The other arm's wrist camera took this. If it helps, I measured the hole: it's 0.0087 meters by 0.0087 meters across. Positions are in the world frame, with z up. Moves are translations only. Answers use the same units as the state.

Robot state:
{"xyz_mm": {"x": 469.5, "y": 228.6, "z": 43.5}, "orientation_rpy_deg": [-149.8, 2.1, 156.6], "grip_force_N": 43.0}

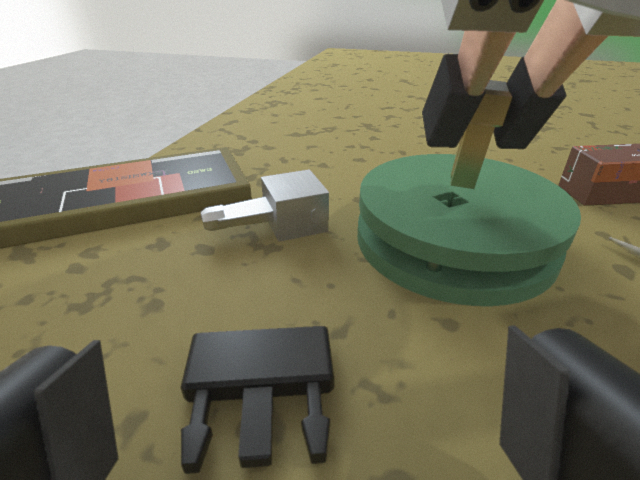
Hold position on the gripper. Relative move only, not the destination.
{"x": 0.0, "y": 0.0, "z": 0.0}
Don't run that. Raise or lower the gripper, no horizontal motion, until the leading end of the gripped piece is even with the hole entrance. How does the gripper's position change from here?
{"x": 0.0, "y": 0.0, "z": -6.4}
